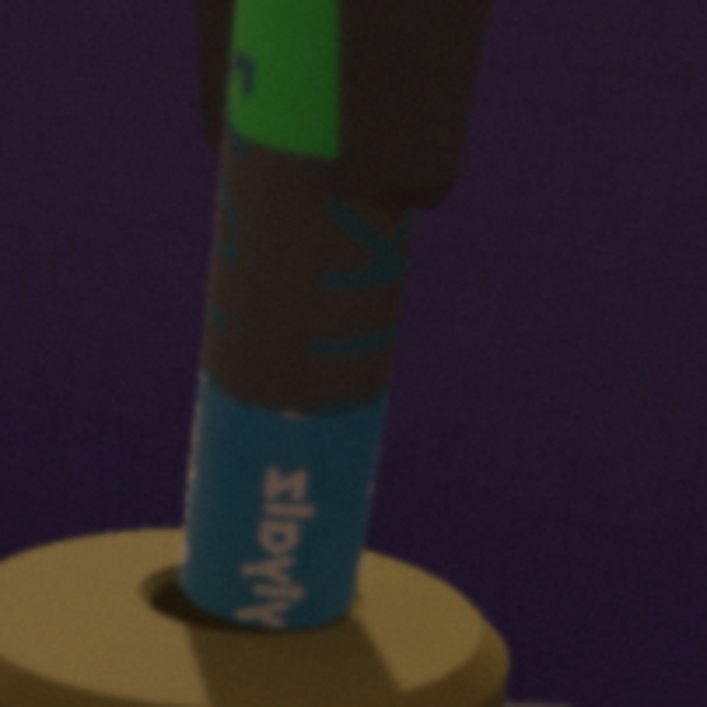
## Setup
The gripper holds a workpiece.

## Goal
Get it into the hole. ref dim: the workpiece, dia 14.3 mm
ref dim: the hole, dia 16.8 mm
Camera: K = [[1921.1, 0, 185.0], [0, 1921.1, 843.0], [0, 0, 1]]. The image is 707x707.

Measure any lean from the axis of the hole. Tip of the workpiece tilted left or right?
Left
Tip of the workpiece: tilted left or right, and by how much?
Left by 3.4°
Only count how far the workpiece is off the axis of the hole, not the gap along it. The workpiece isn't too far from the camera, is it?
No, it isn't.
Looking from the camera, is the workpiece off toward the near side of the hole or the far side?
Near side
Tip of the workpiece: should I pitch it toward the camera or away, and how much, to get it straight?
Toward, 8.3°
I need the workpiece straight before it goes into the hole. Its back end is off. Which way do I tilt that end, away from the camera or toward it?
Away from the camera.
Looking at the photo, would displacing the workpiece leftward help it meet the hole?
Yes
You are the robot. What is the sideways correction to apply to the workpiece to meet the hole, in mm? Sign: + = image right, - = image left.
-1.3 mm
